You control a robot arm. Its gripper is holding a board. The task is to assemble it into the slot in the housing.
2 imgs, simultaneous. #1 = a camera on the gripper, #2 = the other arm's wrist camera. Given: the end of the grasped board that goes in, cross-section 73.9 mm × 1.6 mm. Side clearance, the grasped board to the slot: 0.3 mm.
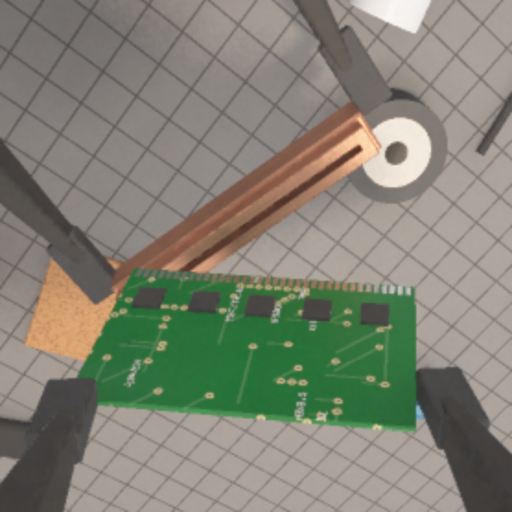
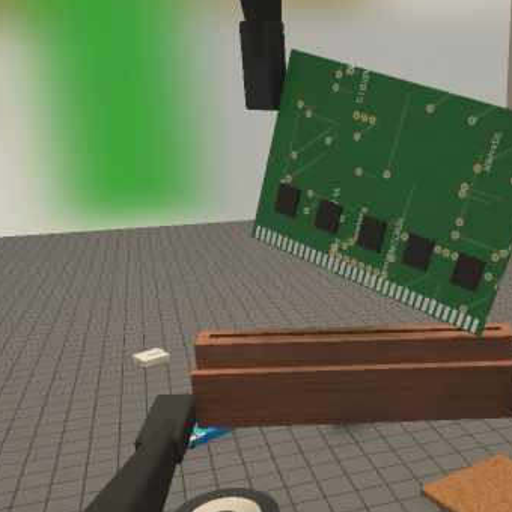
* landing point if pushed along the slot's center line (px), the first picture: [270, 266]
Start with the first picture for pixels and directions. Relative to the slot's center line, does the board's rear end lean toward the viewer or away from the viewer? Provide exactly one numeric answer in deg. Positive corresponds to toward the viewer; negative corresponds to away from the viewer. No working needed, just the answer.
-10
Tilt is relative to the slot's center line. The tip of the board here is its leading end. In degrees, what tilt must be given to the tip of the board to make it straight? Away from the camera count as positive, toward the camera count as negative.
+10°
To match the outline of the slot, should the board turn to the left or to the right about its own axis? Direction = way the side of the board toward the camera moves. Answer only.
left
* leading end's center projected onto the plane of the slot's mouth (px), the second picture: [357, 314]
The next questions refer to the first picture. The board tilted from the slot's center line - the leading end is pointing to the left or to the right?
right
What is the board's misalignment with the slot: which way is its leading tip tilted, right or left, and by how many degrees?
Right, 13 degrees
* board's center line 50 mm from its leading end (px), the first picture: [238, 411]
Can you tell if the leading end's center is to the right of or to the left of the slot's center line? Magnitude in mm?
right, 5.8 mm
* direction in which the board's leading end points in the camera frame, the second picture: [-0.27, 0.90, 0.35]
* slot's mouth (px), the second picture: [357, 332]
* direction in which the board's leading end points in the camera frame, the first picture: [0.12, -0.60, 0.79]
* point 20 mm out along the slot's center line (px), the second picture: [356, 256]
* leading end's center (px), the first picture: [272, 279]
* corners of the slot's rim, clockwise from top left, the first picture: [133, 300], [356, 145], [360, 152], [139, 306]
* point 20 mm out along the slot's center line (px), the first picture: [246, 256]
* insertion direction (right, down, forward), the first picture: [-0.09, -0.44, 0.89]
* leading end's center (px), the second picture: [356, 282]
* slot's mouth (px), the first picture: [243, 228]
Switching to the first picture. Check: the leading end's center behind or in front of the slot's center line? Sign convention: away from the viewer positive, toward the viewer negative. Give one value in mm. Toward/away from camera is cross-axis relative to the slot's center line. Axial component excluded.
11.5
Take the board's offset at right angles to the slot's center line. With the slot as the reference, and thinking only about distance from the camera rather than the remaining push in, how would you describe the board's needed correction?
Closer to the camera
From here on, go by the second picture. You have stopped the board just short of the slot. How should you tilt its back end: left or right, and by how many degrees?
Left, 16°
